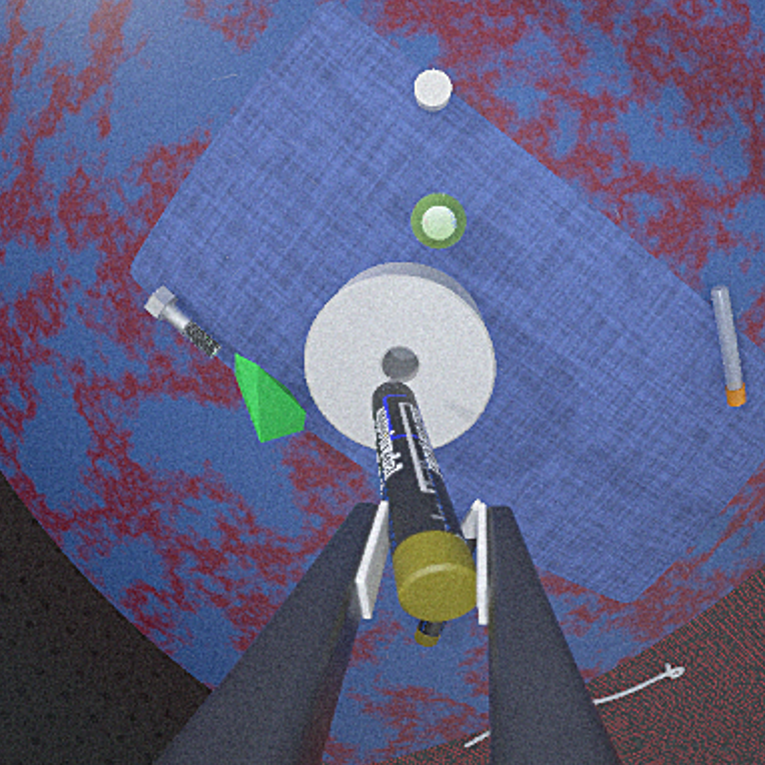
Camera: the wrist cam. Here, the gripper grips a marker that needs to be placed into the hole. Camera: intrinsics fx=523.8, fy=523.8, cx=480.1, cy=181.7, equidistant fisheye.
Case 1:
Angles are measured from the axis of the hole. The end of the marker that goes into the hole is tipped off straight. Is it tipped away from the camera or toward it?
away
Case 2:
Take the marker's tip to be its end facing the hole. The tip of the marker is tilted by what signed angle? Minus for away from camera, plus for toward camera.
-2°
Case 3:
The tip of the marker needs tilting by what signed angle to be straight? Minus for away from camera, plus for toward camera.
+2°
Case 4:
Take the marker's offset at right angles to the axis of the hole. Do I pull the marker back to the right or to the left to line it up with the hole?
right
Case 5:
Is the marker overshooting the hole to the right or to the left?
left
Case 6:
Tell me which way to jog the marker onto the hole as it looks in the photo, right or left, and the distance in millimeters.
Right, 4 millimeters
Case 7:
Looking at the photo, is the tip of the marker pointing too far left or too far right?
It's pointing too far left.
